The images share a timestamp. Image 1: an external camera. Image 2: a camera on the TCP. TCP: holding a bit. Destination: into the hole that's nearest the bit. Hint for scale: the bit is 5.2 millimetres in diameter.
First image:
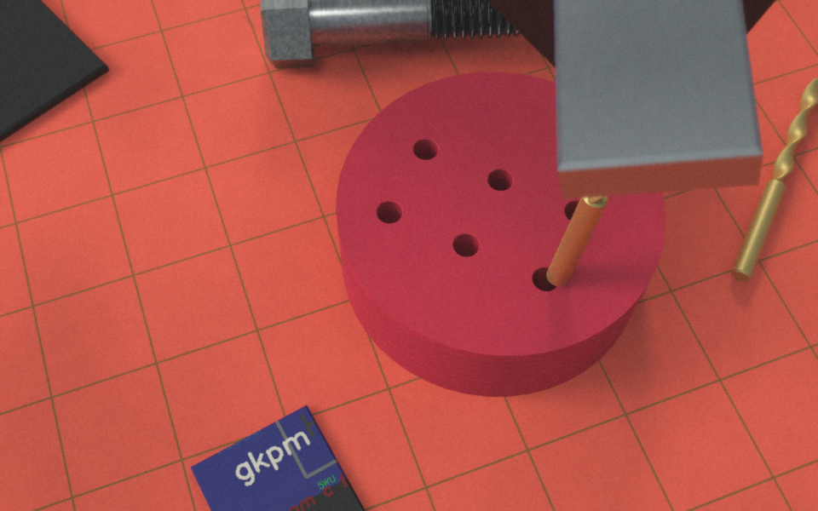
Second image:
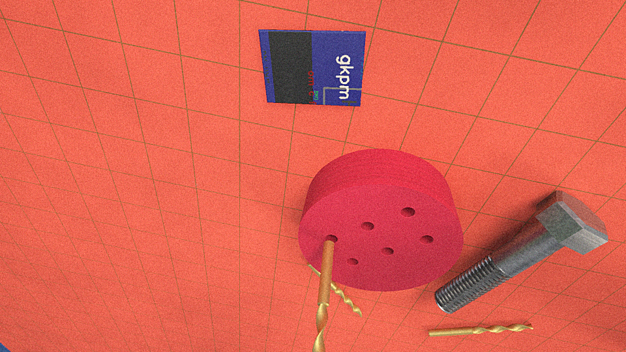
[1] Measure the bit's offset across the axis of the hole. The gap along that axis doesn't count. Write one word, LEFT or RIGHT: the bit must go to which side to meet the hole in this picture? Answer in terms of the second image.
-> RIGHT
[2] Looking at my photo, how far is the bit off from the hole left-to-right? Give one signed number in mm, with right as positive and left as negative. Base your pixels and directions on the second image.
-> -1.0 mm
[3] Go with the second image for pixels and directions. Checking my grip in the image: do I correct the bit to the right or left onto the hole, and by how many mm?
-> Right, 1.0 mm
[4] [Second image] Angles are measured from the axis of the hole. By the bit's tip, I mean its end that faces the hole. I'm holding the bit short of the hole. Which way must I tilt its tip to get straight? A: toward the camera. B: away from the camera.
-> B
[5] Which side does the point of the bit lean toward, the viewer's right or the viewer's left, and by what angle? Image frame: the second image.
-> The viewer's left, 2°
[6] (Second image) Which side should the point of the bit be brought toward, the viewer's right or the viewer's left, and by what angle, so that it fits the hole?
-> The viewer's right, 2°
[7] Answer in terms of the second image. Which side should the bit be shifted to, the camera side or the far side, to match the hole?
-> The camera side, 2.3 mm.
